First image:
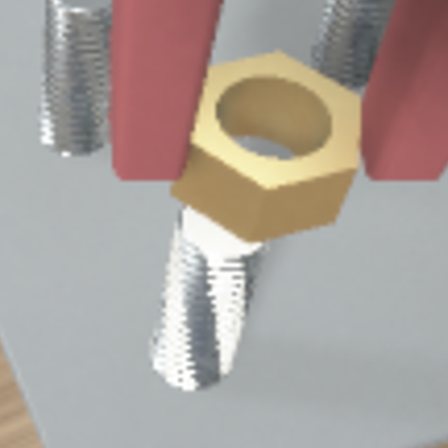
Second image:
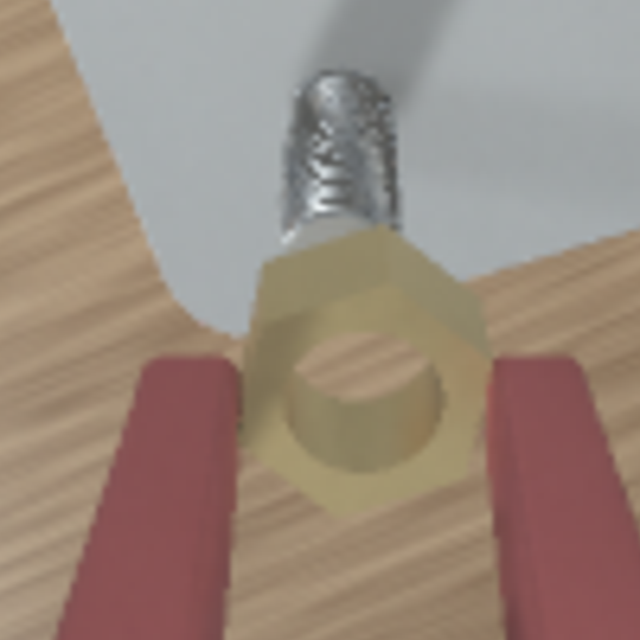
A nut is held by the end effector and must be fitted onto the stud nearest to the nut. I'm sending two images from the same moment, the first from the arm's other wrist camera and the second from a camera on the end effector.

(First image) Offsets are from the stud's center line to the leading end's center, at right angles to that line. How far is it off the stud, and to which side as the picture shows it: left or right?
2 mm to the right
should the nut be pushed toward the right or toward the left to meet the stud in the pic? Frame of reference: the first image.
toward the left
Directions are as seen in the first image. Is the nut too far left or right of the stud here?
right
